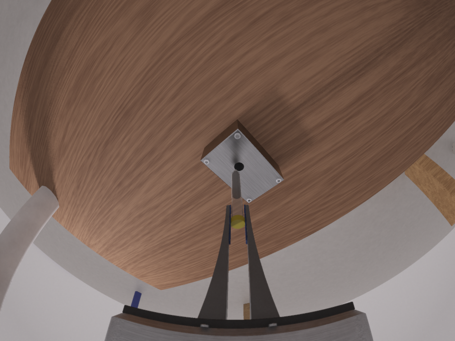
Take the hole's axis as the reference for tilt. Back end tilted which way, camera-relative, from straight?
Away from the camera.

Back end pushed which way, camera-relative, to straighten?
Toward the camera.

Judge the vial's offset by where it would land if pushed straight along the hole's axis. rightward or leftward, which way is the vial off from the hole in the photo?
leftward

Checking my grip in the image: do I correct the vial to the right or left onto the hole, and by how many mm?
Right, 4 mm
